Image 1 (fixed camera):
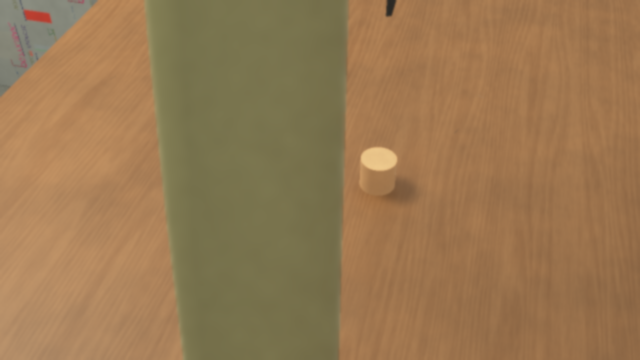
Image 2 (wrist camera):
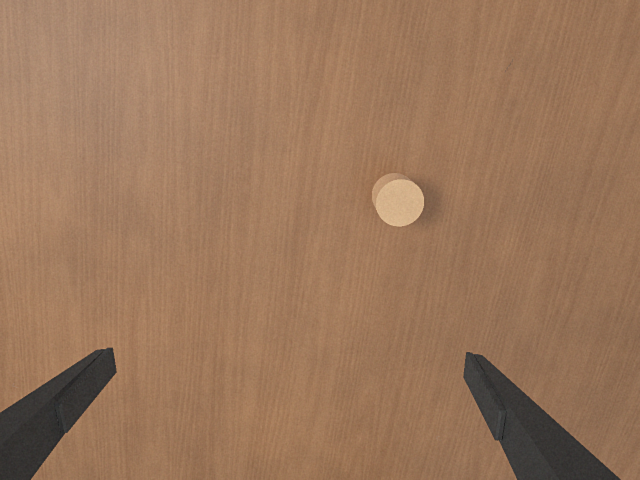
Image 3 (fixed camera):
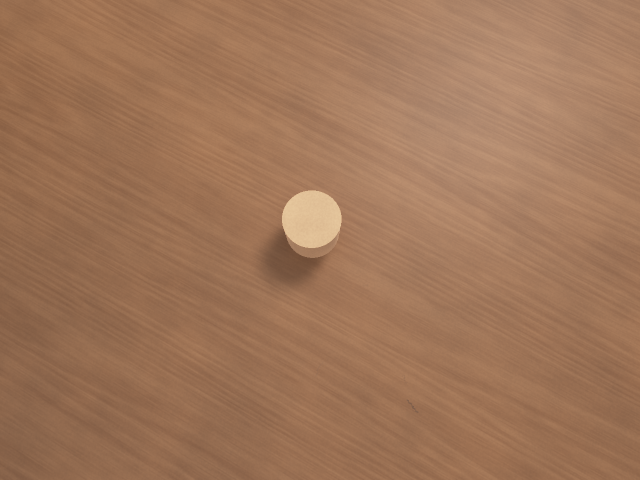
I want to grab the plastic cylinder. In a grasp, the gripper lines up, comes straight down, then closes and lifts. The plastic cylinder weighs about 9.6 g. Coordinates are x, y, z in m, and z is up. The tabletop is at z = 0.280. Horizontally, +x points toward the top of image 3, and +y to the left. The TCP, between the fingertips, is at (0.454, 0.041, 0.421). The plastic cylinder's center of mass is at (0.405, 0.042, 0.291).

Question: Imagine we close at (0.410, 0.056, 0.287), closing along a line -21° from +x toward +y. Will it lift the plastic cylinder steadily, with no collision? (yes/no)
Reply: no
